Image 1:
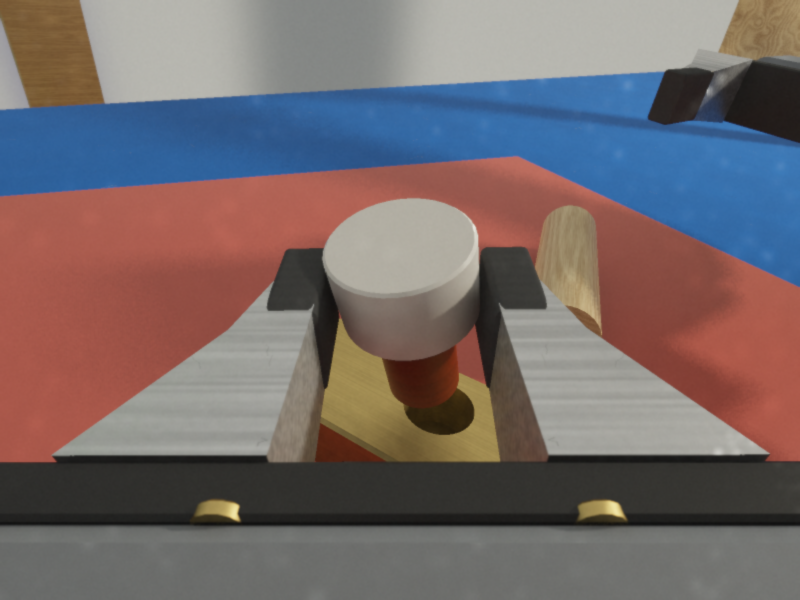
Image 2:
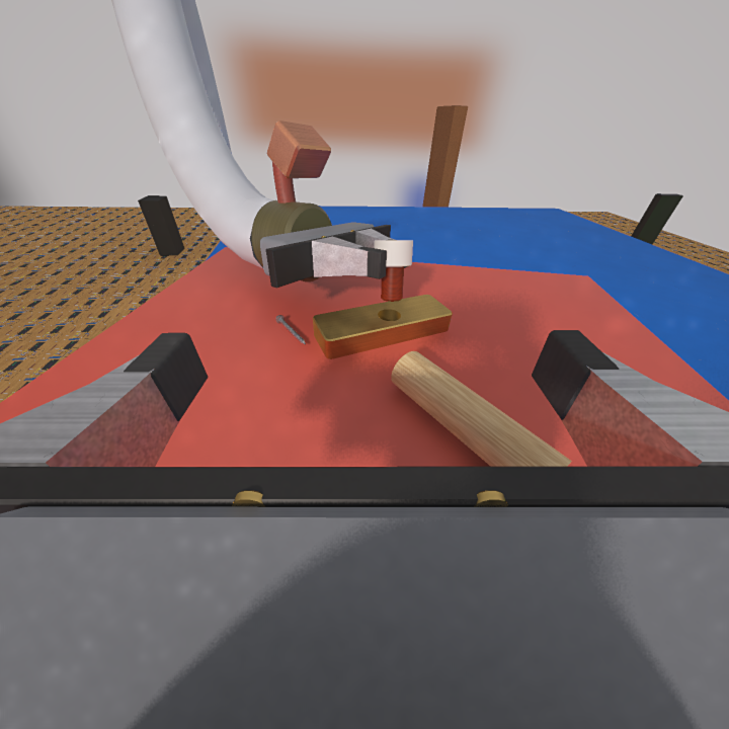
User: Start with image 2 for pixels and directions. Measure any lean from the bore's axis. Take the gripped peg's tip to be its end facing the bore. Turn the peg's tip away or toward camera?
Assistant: away

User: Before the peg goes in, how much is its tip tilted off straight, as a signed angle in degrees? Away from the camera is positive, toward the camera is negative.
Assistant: -17°

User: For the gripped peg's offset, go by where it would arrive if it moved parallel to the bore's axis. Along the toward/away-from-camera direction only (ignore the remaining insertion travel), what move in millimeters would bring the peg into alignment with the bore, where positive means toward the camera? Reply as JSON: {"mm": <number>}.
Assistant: {"mm": 5.0}

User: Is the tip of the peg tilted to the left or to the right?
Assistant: The tip is tilted to the right.
